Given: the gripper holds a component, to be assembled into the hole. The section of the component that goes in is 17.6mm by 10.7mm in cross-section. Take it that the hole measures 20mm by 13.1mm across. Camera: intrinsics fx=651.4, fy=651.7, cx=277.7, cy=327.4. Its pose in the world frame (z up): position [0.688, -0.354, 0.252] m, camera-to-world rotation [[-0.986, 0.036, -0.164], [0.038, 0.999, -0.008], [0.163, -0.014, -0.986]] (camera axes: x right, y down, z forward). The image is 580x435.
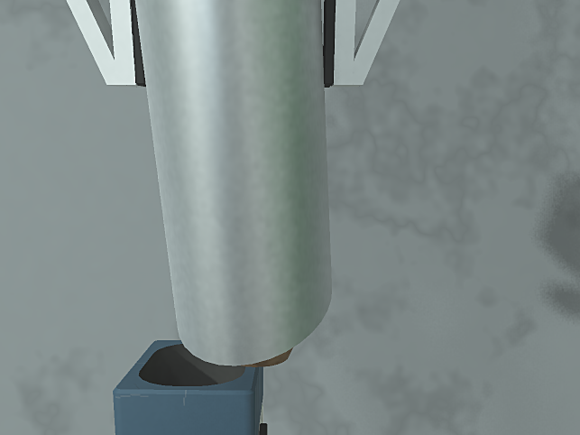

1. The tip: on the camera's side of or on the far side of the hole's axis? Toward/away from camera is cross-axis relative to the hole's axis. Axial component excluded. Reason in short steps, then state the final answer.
Tip at (263,348), hole at (196,362)
Gap along the axis ≈ 3.2 mm
Pushed straight in, it lands at (263,373)
Its miss has a component of 12.5 px towards the camera
Scale that way ≈ 2.27 px/mm
Offset = 12.5 / 2.27 = 5.5 mm
Answer: Camera's side
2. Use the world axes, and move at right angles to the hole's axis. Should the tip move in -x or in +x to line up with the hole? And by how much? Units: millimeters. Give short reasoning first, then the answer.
Move right ≈ -8.4 mm, along [-1.00, 0.02, 0.09]
Move away from the camera ≈ 5.5 mm, along [-0.09, -0.24, -0.97]
x: -8.4 × -1.0 + 5.5 × -0.09 = 7.9 mm
Answer: +x, 7.9 mm
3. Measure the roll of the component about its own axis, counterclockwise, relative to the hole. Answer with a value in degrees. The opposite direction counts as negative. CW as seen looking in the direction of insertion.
-3
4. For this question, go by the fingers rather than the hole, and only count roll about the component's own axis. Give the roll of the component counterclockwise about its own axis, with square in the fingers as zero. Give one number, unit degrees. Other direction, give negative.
-3
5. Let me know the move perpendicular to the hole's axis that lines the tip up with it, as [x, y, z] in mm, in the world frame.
[7.9, -1.5, -6.0]
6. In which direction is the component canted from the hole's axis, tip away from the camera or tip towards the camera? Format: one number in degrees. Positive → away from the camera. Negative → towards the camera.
7
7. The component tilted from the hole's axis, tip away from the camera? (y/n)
Yes
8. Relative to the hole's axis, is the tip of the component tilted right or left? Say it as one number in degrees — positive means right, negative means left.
4
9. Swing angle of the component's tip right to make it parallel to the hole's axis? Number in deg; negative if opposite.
-4
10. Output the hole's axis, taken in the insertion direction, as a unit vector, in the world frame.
[0.00, 0.97, -0.24]
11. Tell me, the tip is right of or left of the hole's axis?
Right
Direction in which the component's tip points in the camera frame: [0.07, 0.93, 0.35]
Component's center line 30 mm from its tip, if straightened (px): (262,89)
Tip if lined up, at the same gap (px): (196,338)
